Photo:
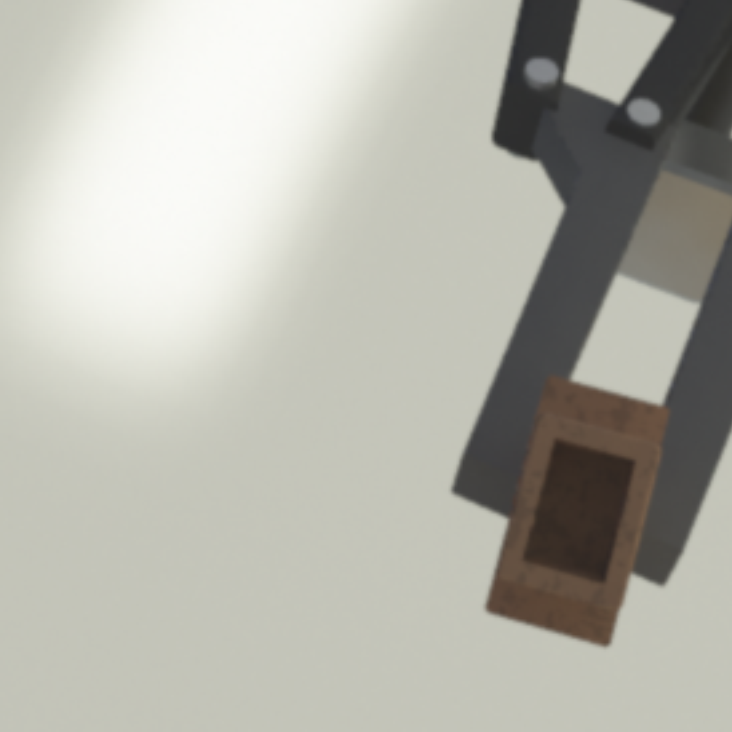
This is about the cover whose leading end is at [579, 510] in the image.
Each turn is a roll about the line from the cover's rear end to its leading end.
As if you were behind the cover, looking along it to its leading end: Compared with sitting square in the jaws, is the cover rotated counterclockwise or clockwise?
clockwise
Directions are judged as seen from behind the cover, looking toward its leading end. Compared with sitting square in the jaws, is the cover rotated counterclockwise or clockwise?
clockwise
